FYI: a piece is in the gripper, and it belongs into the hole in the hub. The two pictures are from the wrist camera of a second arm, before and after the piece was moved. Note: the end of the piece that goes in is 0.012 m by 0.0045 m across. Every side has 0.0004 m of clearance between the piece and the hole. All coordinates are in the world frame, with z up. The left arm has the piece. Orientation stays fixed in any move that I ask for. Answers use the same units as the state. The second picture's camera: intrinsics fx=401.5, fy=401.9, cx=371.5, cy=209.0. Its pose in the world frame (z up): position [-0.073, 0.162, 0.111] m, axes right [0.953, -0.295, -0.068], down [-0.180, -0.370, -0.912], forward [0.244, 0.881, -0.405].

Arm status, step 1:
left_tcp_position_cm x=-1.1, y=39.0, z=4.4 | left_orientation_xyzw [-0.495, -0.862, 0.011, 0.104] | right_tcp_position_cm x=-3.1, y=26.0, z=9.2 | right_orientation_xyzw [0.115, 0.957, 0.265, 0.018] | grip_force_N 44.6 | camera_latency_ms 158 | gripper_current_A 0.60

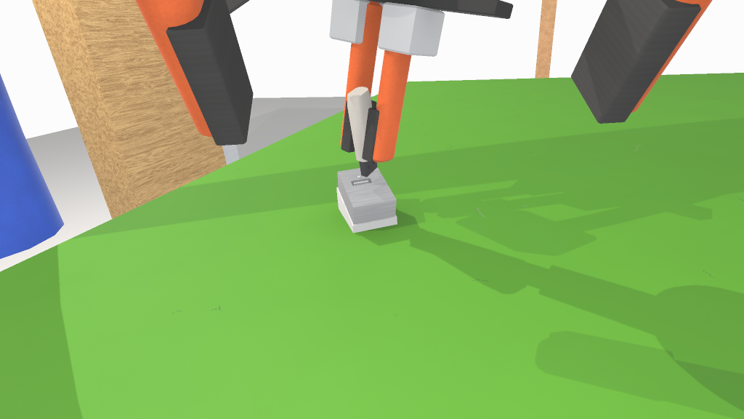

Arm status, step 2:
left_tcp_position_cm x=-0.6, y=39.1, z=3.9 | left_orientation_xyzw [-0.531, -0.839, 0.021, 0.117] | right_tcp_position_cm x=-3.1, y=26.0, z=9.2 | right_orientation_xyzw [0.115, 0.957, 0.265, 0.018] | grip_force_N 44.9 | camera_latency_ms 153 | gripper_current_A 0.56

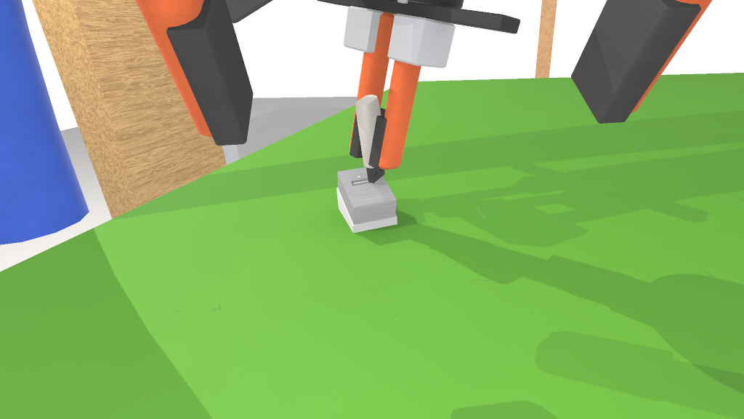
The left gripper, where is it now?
x=-0.6, y=39.1, z=3.9
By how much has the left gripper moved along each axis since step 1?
x=0.5, y=0.1, z=-0.5
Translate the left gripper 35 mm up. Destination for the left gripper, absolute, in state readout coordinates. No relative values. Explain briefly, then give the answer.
Now at x=-0.6, y=39.1, z=3.9
Move by x=0.0, y=0.0, z=3.5
x: -0.6 + 0.0 = -0.6
y: 39.1 + 0.0 = 39.1
z: 3.9 + 3.5 = 7.4
=> x=-0.6, y=39.1, z=7.4
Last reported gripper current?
0.56 A
